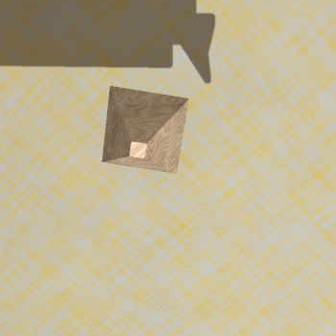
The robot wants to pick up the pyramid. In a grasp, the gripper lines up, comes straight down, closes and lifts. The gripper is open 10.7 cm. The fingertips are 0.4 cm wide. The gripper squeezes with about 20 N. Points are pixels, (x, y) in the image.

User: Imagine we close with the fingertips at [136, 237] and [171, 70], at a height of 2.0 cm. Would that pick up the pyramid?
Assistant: Yes.
